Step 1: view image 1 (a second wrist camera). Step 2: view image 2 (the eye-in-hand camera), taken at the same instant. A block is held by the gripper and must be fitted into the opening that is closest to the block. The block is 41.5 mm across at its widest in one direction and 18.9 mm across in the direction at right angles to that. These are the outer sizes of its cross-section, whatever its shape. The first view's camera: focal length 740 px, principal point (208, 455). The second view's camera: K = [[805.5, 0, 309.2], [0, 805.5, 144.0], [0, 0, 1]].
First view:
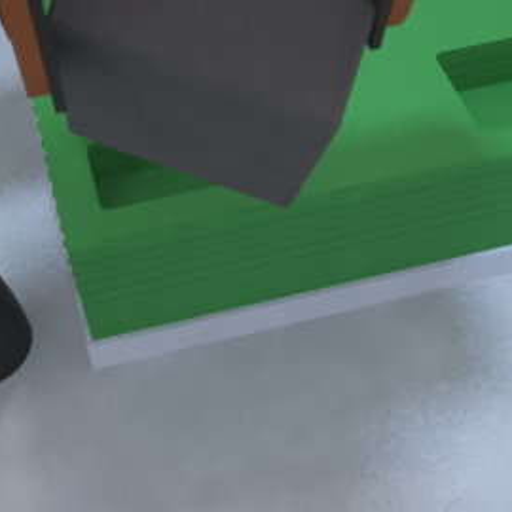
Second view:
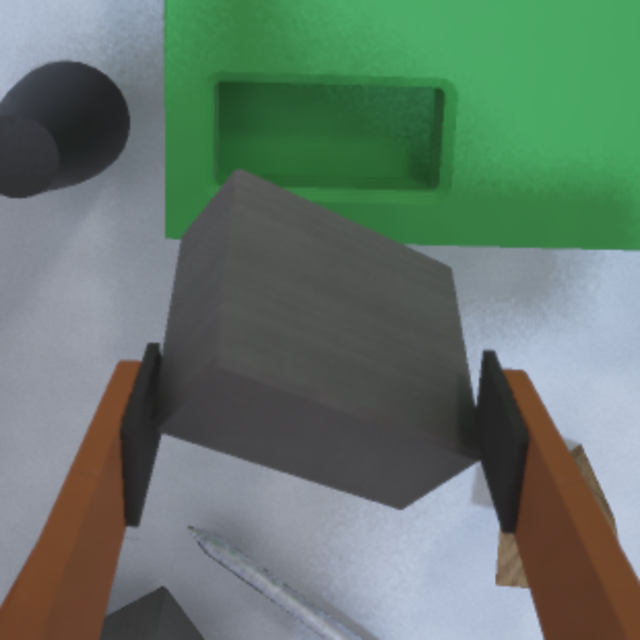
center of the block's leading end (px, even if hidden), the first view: (195, 123)
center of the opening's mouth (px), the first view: (189, 149)
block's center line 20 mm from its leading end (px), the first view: (205, 66)
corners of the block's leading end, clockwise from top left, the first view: (103, 39), (312, 116), (284, 205), (73, 130)
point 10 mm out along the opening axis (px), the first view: (187, 108)
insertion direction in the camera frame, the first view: [0.03, 0.44, 0.90]
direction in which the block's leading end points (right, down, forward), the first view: [-0.09, -0.02, 1.00]
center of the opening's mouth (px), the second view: (328, 139)
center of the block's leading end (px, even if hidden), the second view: (319, 250)
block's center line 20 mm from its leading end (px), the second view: (319, 353)
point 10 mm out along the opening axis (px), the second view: (330, 151)
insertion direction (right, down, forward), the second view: [-0.01, -0.21, 0.98]
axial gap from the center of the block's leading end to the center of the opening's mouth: 18.4 mm
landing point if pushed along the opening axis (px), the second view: (316, 216)
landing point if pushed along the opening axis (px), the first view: (199, 200)

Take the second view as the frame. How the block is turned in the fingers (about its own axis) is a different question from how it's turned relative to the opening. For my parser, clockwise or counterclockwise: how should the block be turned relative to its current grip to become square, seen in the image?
counterclockwise

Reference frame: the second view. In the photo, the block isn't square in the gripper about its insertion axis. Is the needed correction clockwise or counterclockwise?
Counterclockwise

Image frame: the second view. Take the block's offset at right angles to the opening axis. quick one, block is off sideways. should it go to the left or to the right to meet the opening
to the right

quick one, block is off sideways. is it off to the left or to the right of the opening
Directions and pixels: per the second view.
to the left

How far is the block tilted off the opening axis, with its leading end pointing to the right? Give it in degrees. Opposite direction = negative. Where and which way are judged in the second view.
+1

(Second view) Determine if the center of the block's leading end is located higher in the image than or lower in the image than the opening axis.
lower

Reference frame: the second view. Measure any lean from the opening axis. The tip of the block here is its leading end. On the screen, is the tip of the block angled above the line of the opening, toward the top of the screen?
Yes

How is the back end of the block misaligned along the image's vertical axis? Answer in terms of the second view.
Tilted down

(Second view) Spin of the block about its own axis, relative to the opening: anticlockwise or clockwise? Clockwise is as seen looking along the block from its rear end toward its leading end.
clockwise

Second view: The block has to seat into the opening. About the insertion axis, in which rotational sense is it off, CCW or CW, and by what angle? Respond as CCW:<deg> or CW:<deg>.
CW:31

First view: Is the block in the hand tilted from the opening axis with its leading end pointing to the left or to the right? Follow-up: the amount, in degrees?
6 degrees left

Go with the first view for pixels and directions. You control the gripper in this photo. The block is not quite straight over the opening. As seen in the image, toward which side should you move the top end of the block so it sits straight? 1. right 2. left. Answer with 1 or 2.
2
